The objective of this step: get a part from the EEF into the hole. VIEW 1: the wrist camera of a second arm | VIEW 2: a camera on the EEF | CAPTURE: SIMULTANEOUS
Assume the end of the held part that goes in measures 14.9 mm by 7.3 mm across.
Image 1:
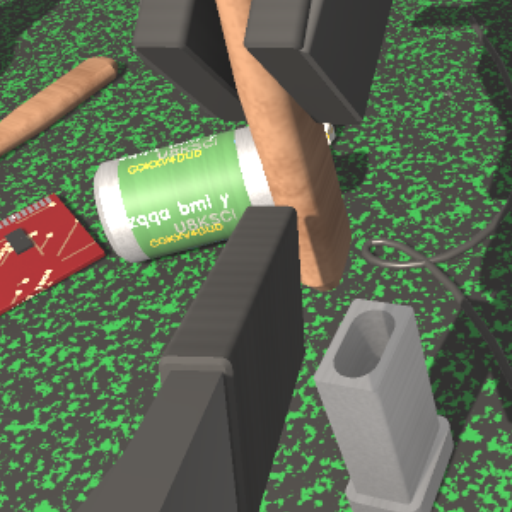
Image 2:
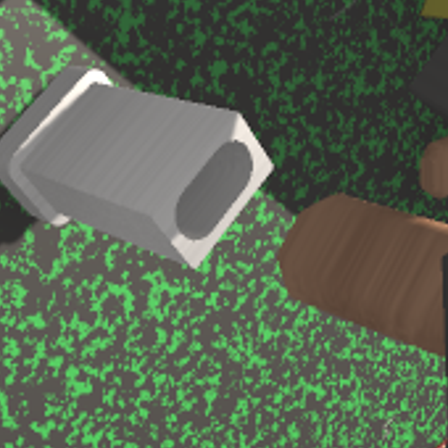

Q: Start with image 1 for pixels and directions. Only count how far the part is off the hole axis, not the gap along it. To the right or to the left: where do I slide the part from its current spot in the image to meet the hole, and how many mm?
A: To the right, 2 mm
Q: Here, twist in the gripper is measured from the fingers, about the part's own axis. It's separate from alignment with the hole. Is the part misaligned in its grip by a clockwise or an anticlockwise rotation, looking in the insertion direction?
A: Anticlockwise
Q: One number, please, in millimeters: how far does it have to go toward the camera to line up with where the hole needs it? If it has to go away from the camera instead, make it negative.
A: +3 mm
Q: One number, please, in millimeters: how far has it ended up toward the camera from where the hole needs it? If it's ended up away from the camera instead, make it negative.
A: -3 mm
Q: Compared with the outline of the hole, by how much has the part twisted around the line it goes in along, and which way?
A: Anticlockwise, 10°.
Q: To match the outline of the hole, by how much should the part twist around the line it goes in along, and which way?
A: Clockwise, 10°.
